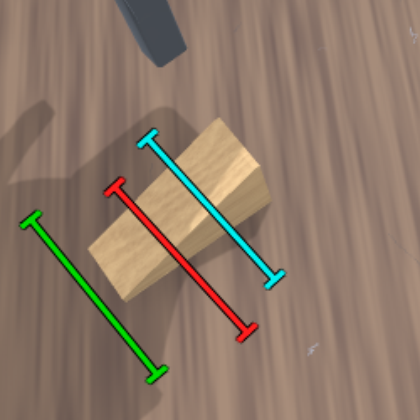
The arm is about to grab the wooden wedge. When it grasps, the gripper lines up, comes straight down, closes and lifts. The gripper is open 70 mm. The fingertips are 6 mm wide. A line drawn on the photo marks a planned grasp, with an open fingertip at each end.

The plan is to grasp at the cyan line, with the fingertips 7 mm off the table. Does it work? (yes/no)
yes
